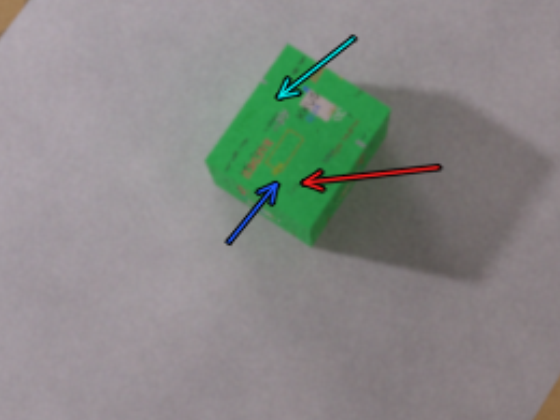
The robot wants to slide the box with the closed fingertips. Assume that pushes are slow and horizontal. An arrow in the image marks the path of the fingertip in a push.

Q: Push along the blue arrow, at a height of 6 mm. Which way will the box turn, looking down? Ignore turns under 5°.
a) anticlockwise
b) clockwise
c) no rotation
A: c
